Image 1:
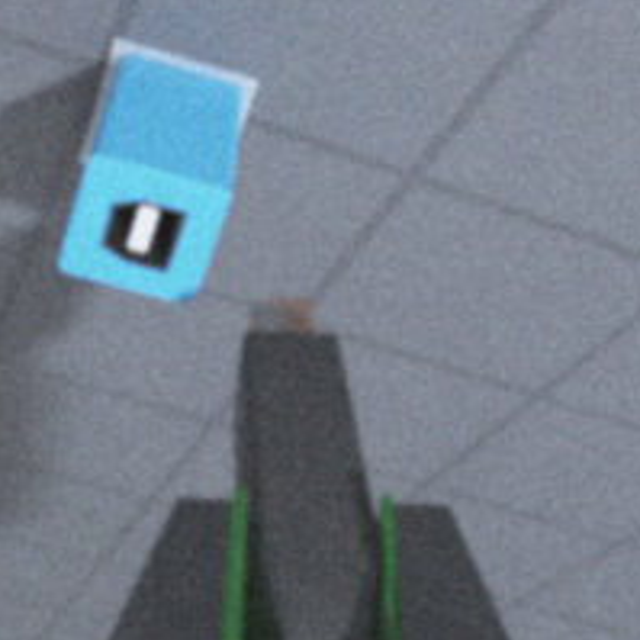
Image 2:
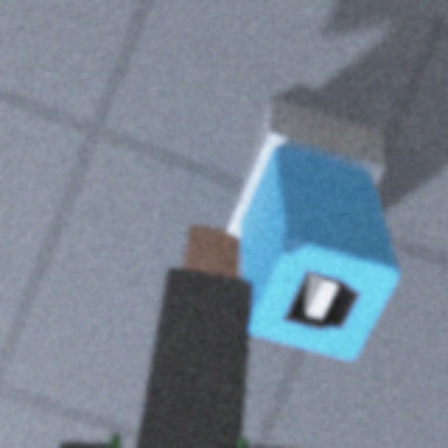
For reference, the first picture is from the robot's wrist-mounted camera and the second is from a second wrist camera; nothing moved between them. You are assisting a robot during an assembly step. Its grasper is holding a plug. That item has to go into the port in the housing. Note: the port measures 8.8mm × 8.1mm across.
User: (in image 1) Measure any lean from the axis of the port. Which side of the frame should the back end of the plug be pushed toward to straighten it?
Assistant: Left
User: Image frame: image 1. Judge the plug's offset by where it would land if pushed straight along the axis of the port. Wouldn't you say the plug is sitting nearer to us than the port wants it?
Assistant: No
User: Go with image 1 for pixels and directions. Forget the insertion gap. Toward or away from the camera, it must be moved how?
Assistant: Toward the camera
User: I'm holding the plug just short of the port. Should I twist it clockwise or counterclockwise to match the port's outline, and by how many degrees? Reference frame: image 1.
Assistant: Clockwise, 11 degrees.
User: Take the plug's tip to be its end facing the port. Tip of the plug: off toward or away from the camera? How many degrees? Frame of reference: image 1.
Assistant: Away, 7°
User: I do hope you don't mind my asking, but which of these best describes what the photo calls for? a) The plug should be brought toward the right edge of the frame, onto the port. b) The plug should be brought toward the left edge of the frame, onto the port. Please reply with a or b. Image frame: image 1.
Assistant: b
